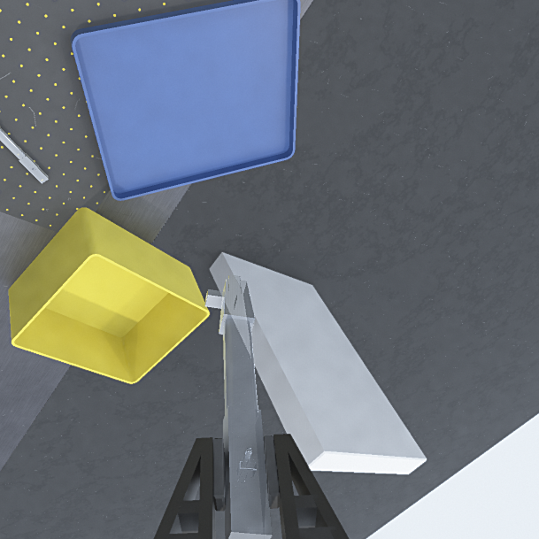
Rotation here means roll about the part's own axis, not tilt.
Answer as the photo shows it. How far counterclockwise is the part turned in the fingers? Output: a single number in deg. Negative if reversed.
-14
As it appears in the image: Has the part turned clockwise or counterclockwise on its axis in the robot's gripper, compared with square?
Clockwise
